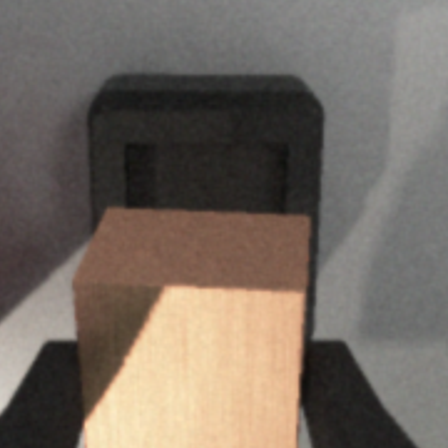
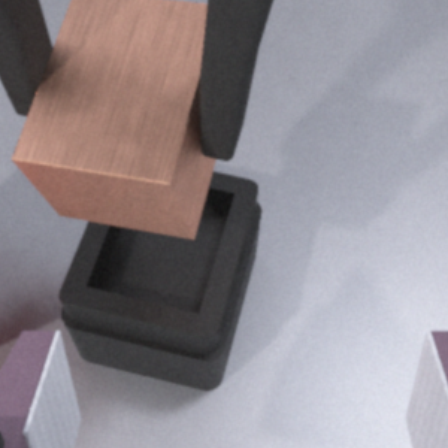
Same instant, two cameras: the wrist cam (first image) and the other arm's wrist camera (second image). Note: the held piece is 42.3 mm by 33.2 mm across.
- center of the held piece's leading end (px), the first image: (208, 323)
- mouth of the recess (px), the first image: (205, 243)
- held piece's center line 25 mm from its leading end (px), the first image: (190, 404)
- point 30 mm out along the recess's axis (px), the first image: (207, 288)
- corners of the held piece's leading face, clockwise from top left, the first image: (108, 206), (310, 215), (299, 429), (120, 417)
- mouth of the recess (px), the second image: (163, 238)
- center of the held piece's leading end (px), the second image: (150, 149)
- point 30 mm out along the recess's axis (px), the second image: (156, 178)
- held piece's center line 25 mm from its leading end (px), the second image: (120, 83)
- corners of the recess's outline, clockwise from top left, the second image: (131, 169), (234, 193), (199, 313), (85, 286)
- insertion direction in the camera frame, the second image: [-0.05, 0.43, 0.90]
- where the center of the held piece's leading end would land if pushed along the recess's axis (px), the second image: (162, 242)
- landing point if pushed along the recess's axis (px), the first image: (205, 250)
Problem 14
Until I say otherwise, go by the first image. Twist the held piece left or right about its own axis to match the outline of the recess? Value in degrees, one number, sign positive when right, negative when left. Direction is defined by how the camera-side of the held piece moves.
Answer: 0
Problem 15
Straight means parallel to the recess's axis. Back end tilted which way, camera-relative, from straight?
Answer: Away from the camera.
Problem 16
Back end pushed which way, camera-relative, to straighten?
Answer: Toward the camera.
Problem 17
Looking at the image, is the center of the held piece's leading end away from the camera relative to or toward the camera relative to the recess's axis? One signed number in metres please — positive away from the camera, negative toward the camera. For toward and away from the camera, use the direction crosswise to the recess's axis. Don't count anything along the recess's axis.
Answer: +0.0016
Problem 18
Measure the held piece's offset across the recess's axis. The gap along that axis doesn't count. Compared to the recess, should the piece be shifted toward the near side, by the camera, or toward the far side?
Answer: Toward the near side, 1.6 mm.
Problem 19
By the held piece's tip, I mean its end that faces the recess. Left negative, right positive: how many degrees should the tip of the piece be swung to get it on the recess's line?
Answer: -7°
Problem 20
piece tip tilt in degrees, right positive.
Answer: 7
